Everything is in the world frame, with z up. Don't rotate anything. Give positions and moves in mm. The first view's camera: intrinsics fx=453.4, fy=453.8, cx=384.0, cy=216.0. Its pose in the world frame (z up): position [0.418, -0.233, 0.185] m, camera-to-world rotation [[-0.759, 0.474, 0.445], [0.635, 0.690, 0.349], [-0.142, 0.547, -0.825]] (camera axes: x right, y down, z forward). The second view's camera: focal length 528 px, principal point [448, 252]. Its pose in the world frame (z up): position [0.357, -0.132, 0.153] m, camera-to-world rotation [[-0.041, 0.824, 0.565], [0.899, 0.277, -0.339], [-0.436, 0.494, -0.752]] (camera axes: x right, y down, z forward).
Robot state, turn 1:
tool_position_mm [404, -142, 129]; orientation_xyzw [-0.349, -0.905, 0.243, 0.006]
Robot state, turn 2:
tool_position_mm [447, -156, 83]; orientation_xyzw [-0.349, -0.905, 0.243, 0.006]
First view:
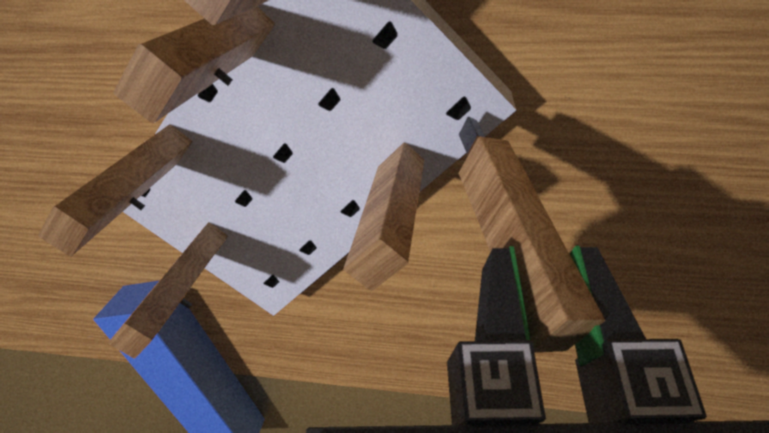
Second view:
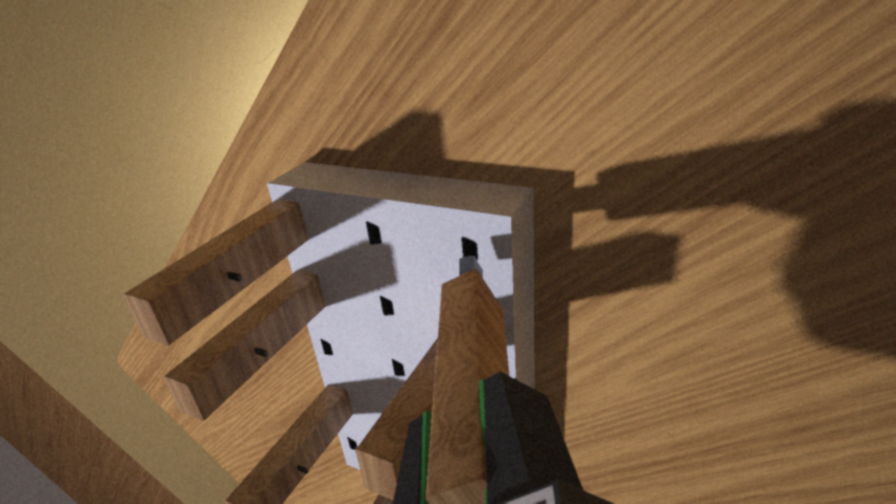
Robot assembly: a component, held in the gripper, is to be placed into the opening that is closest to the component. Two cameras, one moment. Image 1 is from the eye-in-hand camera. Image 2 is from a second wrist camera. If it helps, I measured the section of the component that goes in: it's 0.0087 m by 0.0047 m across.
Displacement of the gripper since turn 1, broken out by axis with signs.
[43, -14, -46]
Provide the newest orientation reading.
[-0.349, -0.905, 0.243, 0.006]
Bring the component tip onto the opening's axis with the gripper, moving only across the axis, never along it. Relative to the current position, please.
[1, -4, 0]
